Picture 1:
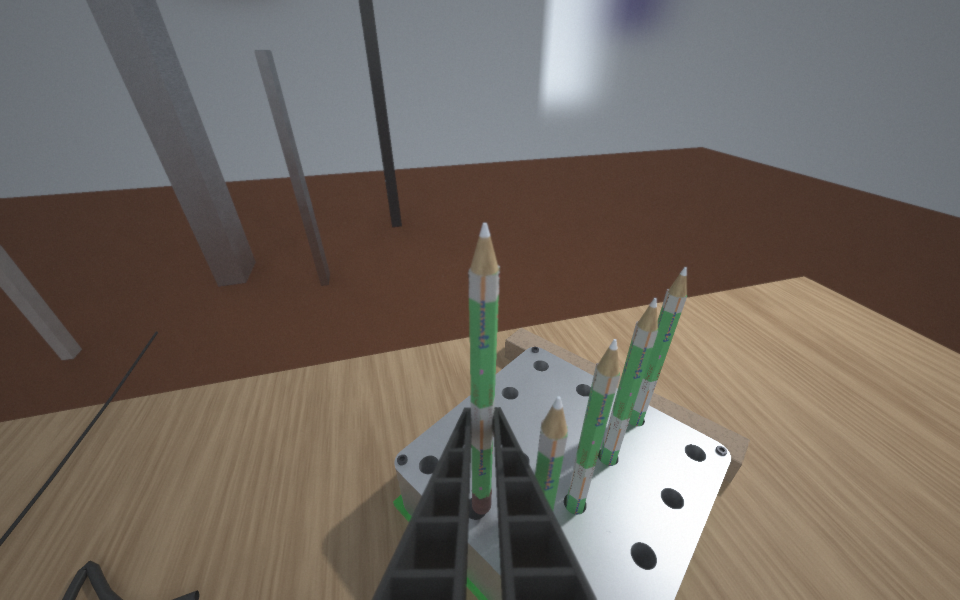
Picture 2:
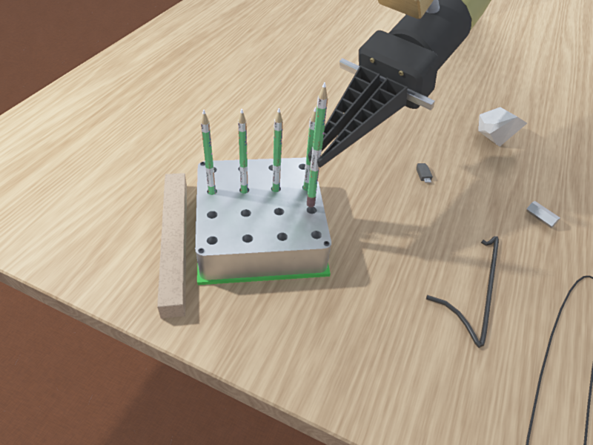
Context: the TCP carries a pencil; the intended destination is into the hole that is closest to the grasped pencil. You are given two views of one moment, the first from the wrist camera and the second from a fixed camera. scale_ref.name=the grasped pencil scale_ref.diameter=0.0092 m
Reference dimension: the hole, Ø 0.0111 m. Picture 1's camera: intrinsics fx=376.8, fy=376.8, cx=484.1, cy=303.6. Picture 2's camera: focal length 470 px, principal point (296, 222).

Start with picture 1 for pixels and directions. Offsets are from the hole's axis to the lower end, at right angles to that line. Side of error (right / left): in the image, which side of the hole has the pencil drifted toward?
Right
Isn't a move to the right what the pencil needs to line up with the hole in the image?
No
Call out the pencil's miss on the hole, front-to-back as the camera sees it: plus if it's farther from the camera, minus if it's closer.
-1.4 mm
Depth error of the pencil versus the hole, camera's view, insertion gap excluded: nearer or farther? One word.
nearer
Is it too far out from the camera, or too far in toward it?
Too far in toward the camera, 1.4 mm.
